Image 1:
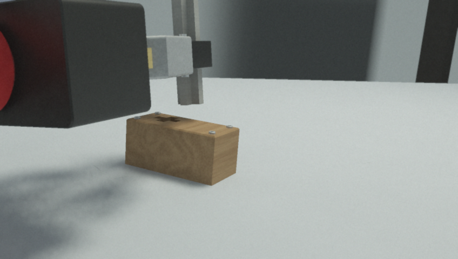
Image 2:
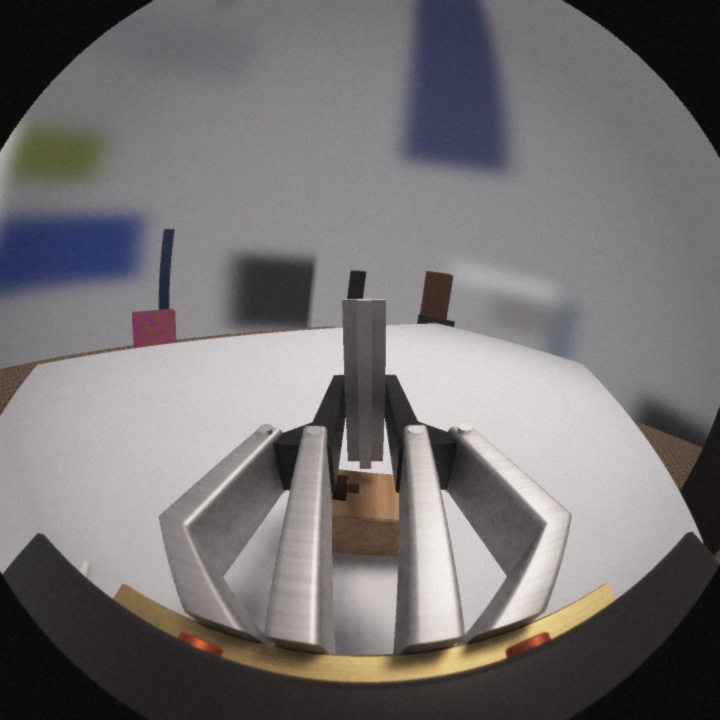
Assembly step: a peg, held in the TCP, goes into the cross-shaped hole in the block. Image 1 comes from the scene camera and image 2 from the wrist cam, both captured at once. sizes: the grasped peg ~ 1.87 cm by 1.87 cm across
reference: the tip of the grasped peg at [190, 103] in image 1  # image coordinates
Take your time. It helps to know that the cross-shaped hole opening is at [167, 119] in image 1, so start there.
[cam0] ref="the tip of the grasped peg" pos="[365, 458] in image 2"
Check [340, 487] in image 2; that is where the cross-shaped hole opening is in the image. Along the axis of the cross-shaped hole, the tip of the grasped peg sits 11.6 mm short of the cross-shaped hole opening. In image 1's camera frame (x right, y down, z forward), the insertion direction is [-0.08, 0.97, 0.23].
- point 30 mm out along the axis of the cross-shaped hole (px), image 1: [169, 78]
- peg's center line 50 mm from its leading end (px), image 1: [186, 35]
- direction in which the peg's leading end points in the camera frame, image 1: [0.05, 0.99, 0.16]
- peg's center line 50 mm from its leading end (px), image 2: [364, 370]
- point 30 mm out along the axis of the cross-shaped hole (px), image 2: [346, 441]
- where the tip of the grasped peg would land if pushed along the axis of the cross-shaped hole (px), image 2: [362, 473]
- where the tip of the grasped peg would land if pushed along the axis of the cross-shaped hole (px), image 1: [189, 119]

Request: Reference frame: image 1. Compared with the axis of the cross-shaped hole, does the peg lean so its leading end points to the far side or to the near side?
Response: near side

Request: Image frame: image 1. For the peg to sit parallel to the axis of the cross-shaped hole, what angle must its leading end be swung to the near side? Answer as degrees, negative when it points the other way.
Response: -4

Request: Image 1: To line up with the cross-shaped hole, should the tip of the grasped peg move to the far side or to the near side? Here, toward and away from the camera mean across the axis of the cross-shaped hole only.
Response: near side

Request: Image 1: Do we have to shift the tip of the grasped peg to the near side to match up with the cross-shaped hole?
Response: yes

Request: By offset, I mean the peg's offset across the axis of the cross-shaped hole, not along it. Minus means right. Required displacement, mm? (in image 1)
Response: 16.5 mm

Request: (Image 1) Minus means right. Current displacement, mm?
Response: -16.5 mm

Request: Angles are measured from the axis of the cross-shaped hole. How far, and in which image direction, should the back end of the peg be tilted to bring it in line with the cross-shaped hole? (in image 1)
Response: 7° to the right

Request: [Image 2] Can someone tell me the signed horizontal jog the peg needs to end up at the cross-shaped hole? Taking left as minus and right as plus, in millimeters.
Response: -10.6 mm

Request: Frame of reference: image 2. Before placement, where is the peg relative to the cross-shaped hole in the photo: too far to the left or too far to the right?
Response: It's too far to the right.
